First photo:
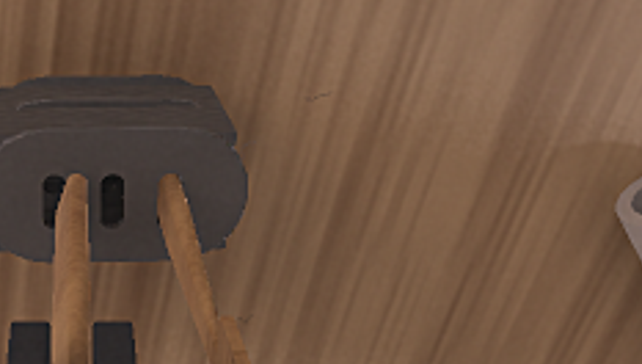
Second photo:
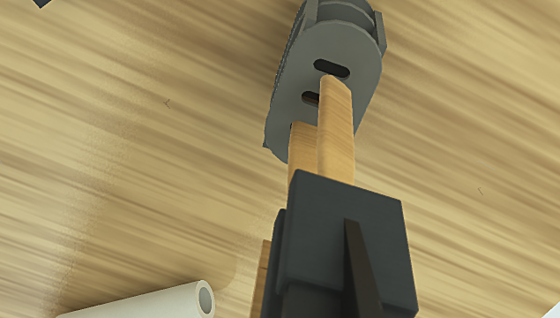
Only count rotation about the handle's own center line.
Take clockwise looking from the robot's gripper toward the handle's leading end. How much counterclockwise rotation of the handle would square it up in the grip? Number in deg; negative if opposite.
18
